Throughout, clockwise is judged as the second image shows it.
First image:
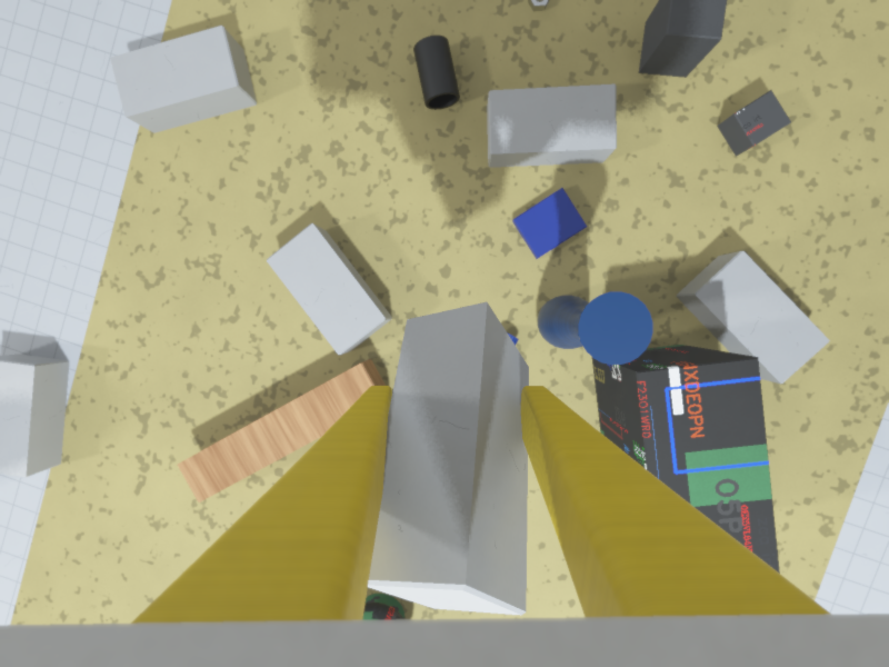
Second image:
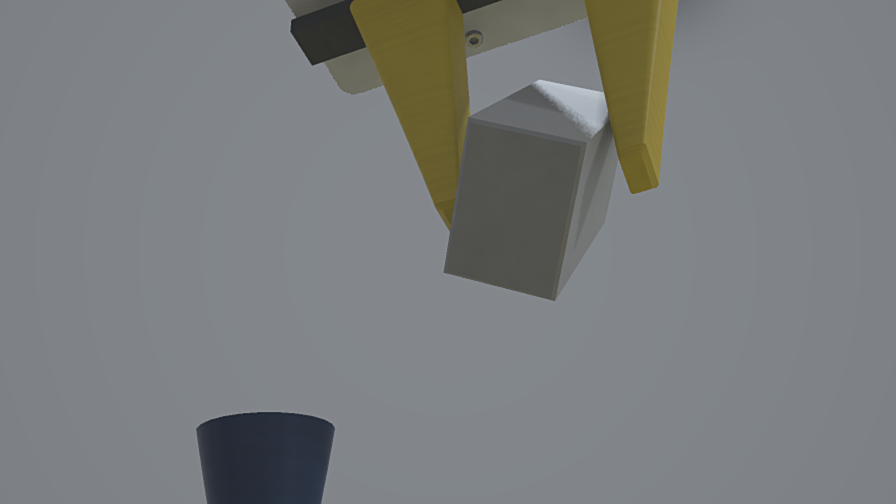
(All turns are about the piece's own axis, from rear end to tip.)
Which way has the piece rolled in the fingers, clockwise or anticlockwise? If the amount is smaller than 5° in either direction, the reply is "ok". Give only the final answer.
Clockwise
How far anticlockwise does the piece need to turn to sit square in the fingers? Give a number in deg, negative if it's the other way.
28
